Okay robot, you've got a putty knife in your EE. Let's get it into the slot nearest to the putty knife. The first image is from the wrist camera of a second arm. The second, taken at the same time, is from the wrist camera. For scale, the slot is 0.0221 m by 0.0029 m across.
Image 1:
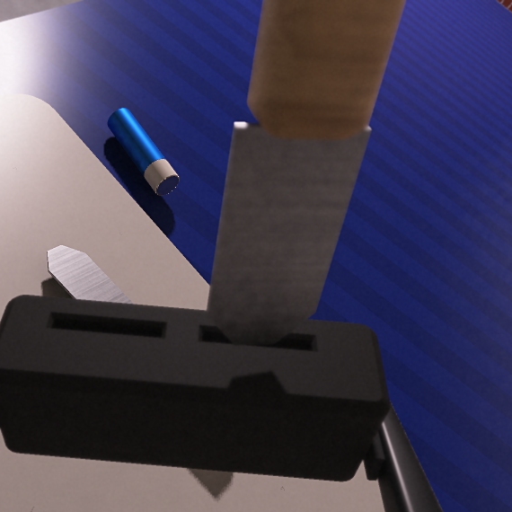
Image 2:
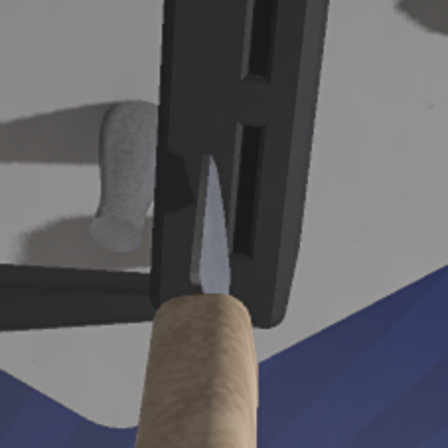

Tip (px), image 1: (254, 343)
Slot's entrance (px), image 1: (257, 338)
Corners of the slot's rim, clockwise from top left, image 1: (202, 328), (312, 337), (313, 348), (202, 338)
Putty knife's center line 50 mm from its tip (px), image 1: (314, 78)
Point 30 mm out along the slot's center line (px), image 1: (283, 217)
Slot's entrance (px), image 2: (245, 194)
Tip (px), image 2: (218, 192)
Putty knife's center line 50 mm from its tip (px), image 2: (204, 369)
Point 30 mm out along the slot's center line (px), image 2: (218, 282)
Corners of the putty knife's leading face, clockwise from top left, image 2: (213, 169), (217, 169), (224, 214), (220, 214)
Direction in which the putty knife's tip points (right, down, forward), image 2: [0.06, -0.60, 0.80]
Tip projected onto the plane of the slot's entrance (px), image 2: (221, 184)
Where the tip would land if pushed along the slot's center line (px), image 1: (252, 353)

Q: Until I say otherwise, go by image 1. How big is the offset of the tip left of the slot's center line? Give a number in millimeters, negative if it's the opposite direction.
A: +0.4

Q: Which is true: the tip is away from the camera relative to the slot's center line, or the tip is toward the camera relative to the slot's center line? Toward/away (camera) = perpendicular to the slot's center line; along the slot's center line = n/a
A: Toward

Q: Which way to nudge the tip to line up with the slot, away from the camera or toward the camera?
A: Away

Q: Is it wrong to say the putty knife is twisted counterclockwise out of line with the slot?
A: No

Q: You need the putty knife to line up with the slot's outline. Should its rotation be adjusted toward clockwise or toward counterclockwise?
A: It should be adjusted toward clockwise.

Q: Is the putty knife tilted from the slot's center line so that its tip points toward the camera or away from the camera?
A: Toward

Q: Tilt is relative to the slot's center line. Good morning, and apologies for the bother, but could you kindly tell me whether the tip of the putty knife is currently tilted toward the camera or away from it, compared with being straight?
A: Toward
